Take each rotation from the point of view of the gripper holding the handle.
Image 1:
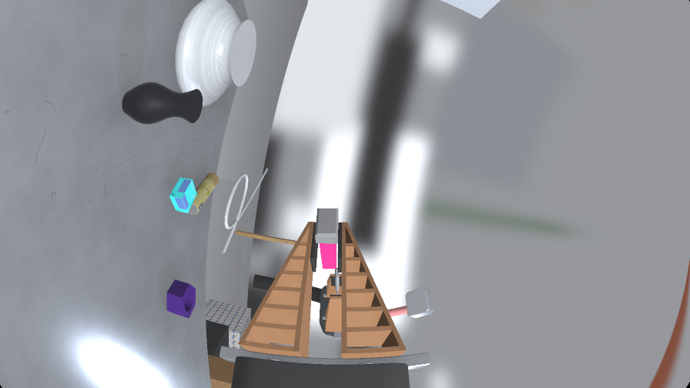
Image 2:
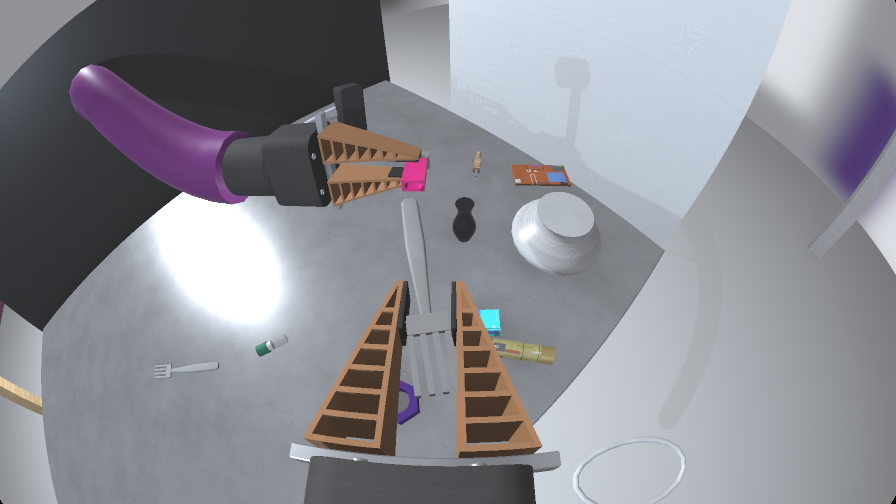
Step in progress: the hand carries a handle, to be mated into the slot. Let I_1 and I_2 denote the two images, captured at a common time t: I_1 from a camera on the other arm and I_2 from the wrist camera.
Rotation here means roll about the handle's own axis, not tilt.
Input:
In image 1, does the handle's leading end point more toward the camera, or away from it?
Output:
toward
